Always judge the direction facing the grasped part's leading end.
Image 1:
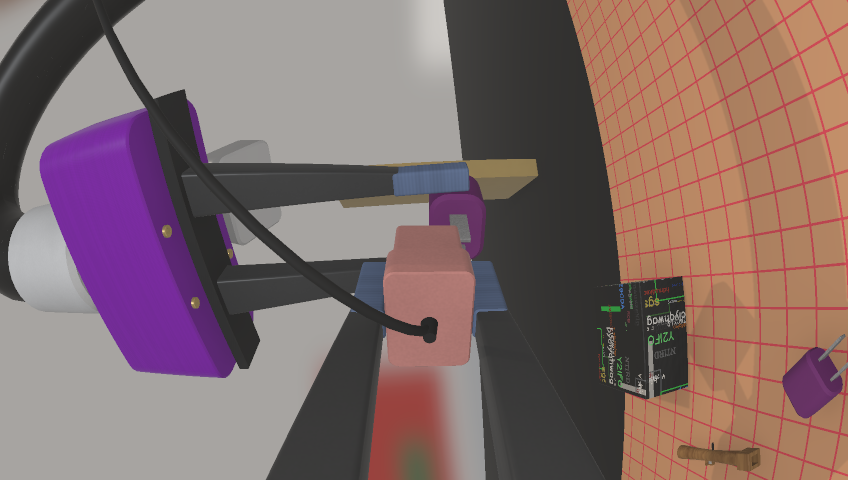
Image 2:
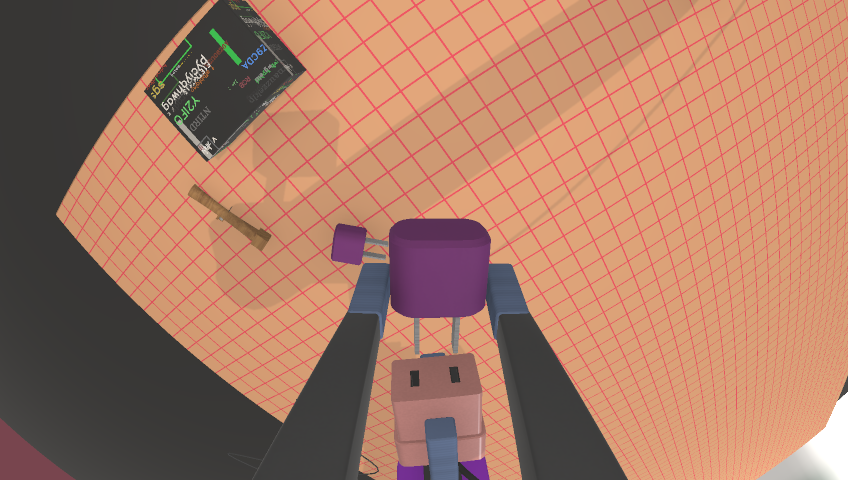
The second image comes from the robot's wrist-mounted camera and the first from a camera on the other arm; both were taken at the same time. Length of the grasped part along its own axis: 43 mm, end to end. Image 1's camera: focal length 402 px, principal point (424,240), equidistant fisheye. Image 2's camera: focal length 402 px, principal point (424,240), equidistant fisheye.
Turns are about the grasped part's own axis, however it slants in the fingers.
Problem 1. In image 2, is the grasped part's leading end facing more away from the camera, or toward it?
Away
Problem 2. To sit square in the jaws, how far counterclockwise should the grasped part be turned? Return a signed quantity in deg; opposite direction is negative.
+4
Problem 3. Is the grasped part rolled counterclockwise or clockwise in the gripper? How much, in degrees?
Clockwise, 4°
